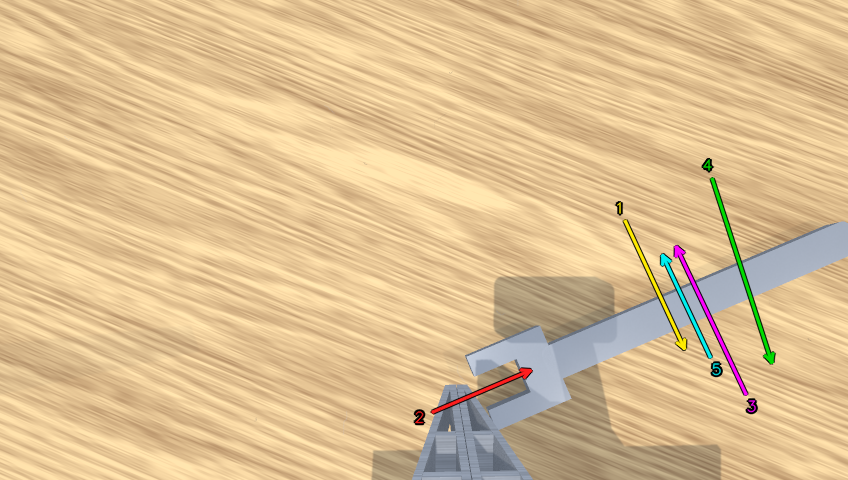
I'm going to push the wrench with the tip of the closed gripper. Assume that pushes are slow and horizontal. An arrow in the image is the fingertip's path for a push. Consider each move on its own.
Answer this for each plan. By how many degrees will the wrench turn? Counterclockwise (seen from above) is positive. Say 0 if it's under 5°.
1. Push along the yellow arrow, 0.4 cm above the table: -21
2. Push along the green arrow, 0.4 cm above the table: -30
